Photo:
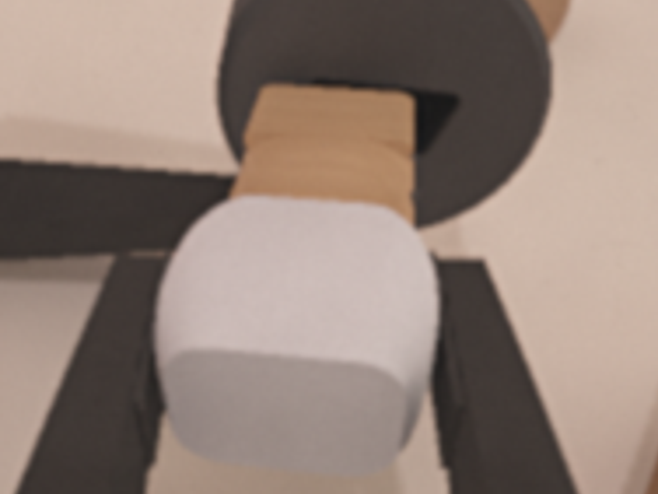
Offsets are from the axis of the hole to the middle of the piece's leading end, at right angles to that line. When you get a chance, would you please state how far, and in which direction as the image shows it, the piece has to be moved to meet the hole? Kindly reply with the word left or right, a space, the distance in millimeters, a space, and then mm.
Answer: right 7.7 mm
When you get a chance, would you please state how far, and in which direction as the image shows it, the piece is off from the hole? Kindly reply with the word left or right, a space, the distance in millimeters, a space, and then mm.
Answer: left 7.7 mm
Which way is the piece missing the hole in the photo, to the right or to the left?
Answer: It's missing it to the left.
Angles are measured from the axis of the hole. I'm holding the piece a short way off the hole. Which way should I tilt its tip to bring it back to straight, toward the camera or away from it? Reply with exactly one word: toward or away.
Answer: toward
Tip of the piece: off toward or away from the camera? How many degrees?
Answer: Away, 3°
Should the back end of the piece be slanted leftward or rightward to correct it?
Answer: It should be slanted rightward.
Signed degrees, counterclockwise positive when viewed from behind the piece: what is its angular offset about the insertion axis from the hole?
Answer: +6
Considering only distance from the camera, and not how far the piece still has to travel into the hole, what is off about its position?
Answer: It is too close to the camera
